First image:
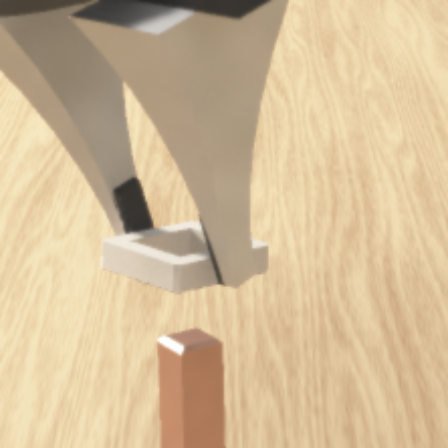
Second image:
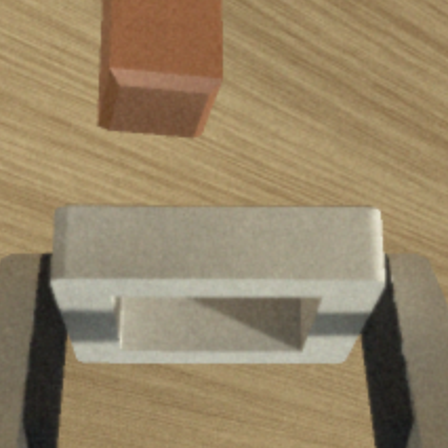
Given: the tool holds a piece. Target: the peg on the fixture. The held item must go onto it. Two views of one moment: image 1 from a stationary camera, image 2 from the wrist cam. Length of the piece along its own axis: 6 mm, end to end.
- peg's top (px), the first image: [190, 337]
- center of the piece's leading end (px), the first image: [184, 270]
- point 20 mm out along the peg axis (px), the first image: [187, 242]
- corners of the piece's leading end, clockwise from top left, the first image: [98, 267], [192, 247], [270, 272], [176, 294]
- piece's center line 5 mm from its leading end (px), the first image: [185, 246]
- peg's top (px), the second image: [157, 112]
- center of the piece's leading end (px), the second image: [213, 258]
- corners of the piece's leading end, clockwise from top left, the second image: [52, 202], [383, 203], [340, 302], [80, 301]
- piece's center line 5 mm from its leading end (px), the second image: [214, 315]
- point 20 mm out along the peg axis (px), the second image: [154, 331]
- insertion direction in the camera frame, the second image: [0.00, -0.90, 0.43]
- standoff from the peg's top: 12.3 mm
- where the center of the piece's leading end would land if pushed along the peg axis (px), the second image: [212, 130]
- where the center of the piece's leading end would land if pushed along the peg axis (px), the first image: [186, 327]

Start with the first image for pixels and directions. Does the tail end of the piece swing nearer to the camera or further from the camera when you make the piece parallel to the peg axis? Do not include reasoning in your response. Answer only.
nearer

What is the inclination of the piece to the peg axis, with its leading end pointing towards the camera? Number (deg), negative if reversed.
2

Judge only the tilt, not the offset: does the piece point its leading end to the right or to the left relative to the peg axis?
left

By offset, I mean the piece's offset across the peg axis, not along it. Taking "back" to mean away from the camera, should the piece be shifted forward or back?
forward

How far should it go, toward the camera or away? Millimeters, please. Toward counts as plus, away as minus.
+5.7 mm

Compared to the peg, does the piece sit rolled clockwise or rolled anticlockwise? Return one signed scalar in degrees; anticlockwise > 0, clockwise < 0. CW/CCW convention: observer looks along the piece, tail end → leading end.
10

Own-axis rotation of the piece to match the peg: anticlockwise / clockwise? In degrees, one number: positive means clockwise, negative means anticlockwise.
10
